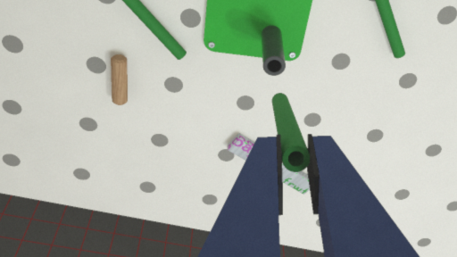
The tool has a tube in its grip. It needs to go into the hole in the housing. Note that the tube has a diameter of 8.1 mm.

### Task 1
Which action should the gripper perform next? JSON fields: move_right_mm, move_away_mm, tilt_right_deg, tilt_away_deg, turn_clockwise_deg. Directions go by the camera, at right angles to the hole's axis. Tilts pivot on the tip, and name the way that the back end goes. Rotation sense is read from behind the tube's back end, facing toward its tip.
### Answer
{"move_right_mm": -1.3, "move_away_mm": 14.2, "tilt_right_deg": -2, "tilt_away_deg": 26, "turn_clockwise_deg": 0}
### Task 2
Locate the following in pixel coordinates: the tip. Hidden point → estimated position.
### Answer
(280, 101)
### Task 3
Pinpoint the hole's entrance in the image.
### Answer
(274, 66)
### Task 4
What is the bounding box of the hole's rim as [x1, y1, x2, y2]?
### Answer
[267, 60, 281, 72]
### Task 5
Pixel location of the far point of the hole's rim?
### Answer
(274, 72)
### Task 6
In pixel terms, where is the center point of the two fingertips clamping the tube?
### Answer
(293, 152)
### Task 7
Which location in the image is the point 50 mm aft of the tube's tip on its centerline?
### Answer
(285, 121)
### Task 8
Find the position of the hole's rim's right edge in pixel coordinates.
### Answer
(281, 65)
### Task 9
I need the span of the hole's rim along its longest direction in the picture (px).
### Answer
14 px
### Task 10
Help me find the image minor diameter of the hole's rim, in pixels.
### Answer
12 px
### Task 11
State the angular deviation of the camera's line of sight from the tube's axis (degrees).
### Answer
9°
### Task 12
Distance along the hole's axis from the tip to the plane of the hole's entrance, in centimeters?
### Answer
5.6 cm
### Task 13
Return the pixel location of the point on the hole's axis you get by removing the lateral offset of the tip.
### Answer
(279, 124)
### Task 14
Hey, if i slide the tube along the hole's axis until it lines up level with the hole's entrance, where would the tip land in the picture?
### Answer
(274, 44)
